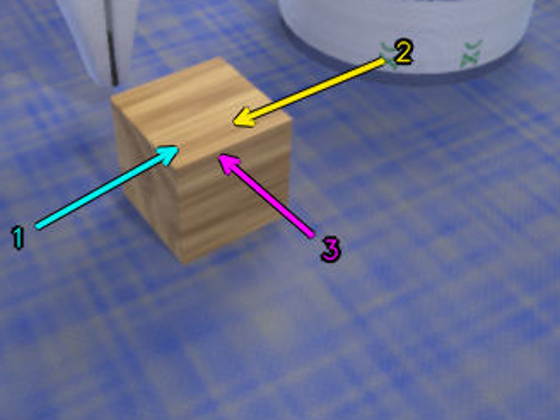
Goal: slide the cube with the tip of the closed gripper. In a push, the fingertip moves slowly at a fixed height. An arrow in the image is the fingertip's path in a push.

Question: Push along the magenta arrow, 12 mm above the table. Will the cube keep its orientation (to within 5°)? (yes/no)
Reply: no
